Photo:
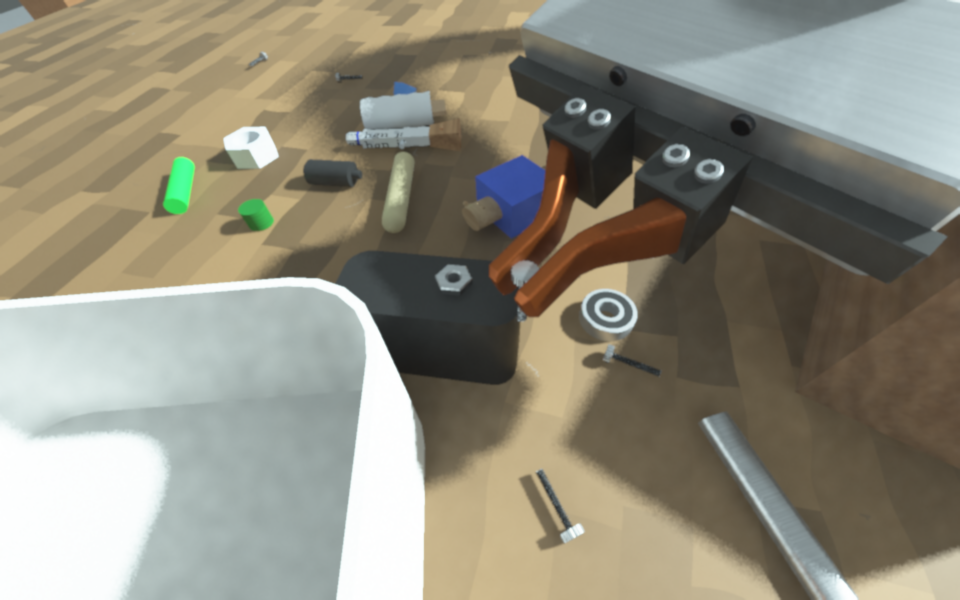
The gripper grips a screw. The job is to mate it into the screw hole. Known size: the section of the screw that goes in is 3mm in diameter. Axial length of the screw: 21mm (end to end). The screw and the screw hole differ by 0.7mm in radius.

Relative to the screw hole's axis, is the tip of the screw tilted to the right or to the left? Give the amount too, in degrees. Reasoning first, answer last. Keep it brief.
Tip at (522, 317)
20 mm back along its center line: (525, 273)
If it were straight, that would be at (525, 273)
The difference has a component of 0.1 px to the left
At about 3.92 px/mm, that's 0.1 / 3.92 = 0.0 mm
Its back end leans asin(0.0 / 20) = 0° that way
Answer: 0°
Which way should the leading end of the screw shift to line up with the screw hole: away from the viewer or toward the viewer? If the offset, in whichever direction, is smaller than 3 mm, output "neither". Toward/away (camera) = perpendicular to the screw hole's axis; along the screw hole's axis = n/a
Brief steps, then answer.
Tip at (522, 317), screw hole at (453, 276)
Gap along the axis ≈ 0.2 mm
Pushed straight in, it lands at (521, 318)
Its miss has a component of 44.8 px toward the viewer
Scale that way ≈ 2.53 px/mm
Offset = 44.8 / 2.53 = 17.7 mm
Answer: Away
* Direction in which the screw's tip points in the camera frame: [0.04, 0.61, 0.79]
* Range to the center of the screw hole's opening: 12.7 cm
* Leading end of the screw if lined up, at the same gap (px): (453, 276)
